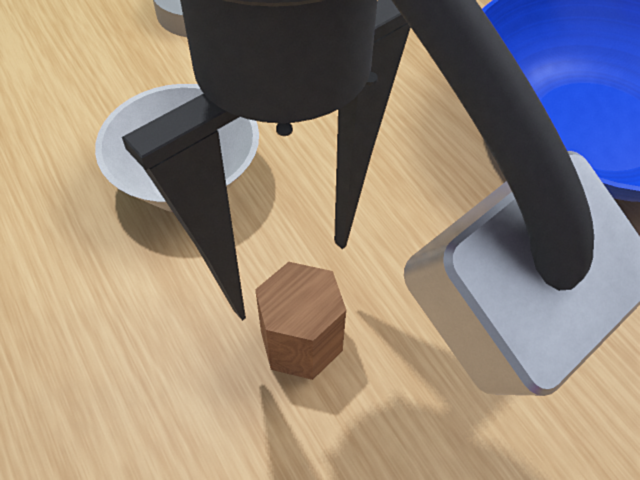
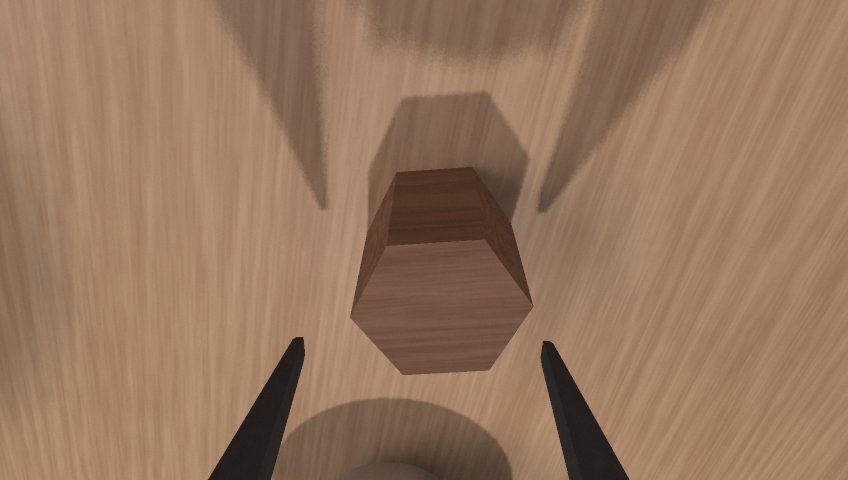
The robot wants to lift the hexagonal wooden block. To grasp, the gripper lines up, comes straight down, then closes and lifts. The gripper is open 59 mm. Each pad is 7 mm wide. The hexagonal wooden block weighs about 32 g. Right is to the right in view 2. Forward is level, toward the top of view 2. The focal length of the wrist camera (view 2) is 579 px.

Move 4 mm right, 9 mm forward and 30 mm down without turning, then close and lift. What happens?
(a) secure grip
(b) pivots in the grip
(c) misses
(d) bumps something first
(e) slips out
a

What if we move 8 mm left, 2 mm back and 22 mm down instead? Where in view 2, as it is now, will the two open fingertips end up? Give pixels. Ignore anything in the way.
[293, 299] and [501, 303]

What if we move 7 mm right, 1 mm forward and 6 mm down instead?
[337, 328] and [567, 332]

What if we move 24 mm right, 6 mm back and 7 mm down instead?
[401, 346] and [624, 350]
